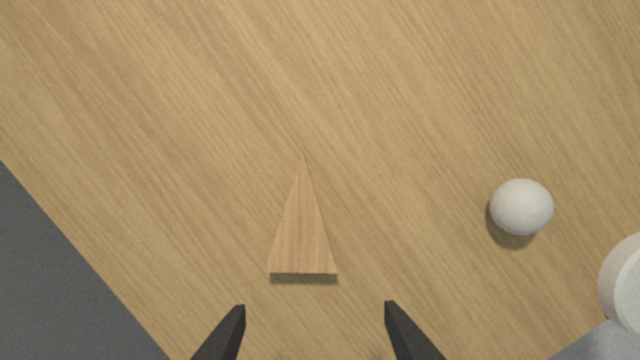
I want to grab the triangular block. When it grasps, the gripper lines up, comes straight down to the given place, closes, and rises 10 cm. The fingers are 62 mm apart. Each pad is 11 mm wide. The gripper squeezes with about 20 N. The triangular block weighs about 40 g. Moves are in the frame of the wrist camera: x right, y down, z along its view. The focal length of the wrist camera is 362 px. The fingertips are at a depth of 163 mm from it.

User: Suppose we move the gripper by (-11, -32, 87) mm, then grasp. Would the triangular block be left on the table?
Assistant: Yes.

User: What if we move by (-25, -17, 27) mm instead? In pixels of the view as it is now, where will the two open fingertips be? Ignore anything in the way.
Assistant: (209, 262) and (327, 259)

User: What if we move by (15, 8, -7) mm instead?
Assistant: (277, 339) and (421, 335)

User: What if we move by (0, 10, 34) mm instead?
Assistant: (258, 310) and (372, 307)

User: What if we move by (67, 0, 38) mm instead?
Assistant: (381, 288) and (492, 285)

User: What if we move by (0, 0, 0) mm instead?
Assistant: (245, 315) and (383, 311)

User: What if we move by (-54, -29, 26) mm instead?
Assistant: (152, 239) and (271, 237)

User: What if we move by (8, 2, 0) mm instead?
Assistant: (262, 318) and (400, 314)
